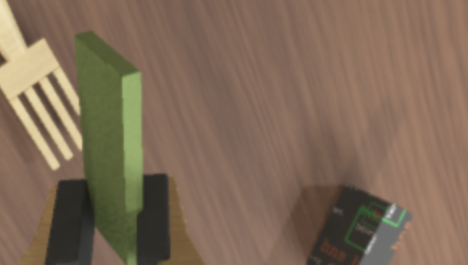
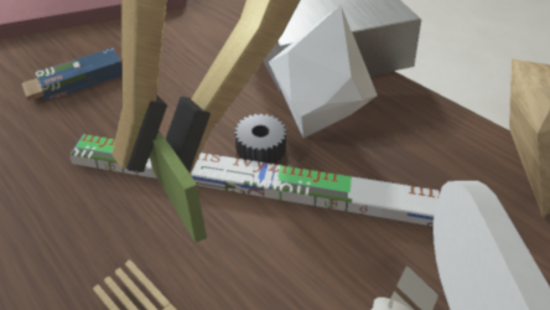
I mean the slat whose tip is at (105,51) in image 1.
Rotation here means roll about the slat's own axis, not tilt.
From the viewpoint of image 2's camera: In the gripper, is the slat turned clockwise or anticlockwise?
Anticlockwise
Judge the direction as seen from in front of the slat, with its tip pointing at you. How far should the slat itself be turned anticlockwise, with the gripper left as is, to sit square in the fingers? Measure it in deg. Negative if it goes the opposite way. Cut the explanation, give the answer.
-31
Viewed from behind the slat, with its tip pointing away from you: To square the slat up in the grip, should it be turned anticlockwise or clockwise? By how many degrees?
Anticlockwise, 31 degrees
